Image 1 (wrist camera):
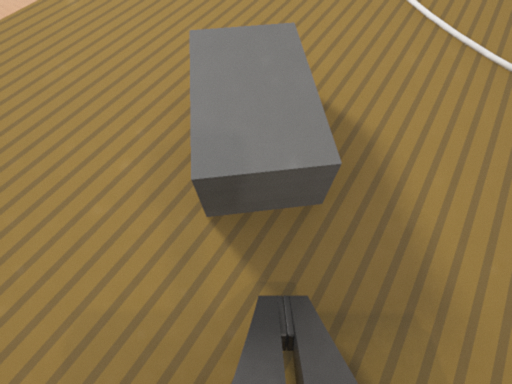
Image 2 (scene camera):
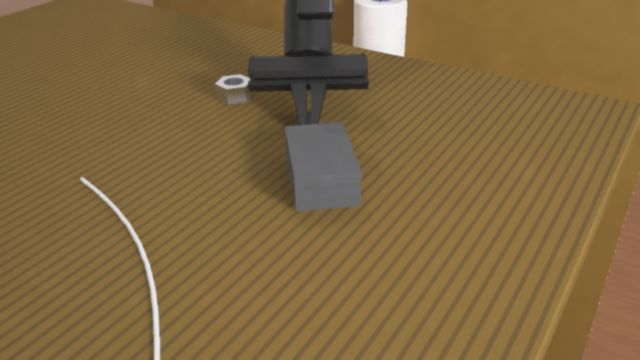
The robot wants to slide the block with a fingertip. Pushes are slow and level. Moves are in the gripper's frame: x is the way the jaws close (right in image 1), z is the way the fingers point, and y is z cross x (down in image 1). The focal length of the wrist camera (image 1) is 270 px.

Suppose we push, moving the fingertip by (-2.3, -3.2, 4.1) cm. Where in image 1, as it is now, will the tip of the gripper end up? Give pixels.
(229, 185)

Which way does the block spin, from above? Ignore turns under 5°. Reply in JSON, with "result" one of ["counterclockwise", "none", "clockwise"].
{"result": "clockwise"}

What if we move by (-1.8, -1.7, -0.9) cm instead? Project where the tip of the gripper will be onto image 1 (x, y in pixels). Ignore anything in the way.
(233, 285)

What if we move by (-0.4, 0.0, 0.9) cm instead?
(272, 286)
